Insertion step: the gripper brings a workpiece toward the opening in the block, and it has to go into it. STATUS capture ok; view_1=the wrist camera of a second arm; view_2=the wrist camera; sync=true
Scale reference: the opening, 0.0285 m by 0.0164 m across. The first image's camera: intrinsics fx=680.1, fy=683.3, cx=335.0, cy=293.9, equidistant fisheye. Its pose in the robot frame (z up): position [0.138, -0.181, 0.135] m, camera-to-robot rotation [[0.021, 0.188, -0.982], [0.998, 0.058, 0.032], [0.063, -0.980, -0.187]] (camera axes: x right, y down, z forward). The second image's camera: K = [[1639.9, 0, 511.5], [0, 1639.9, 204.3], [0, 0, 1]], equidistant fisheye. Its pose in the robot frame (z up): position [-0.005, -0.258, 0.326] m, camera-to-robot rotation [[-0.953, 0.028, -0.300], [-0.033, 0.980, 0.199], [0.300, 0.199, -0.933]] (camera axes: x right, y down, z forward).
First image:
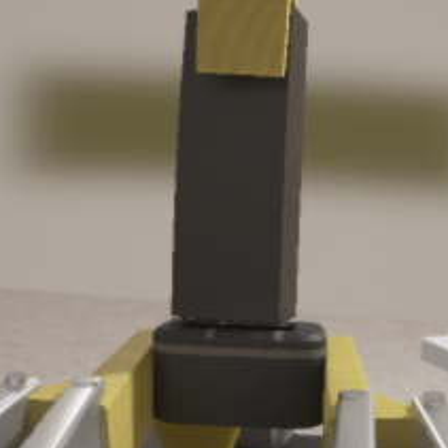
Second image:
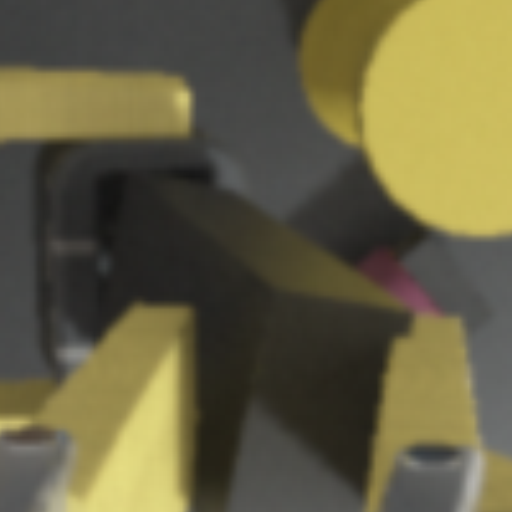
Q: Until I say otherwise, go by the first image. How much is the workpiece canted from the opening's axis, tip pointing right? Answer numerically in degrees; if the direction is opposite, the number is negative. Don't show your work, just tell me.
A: 0
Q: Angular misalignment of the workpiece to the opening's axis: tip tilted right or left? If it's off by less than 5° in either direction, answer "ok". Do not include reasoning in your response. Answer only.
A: ok
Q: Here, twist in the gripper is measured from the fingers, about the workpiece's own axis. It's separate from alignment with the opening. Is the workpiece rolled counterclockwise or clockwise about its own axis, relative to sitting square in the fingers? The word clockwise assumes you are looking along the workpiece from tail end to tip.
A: clockwise
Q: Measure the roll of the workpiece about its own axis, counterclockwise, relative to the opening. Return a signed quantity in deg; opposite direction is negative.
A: -13
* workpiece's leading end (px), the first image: [234, 317]
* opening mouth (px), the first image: [236, 324]
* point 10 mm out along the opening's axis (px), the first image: [237, 284]
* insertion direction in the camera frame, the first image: [-0.04, 1.00, 0.08]
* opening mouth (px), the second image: [157, 272]
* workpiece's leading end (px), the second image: [160, 272]
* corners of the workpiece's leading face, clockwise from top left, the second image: [129, 168], [231, 188], [191, 371], [89, 355]
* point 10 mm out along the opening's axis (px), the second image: [172, 287]
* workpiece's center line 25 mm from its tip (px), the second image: [199, 313]
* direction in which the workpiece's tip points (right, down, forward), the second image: [-0.41, -0.17, 0.90]
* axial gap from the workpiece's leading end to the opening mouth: 2 mm
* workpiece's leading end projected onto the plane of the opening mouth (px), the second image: [157, 269]
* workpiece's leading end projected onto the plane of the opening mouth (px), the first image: [234, 324]
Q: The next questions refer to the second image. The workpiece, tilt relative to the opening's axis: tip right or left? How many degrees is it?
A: 0°
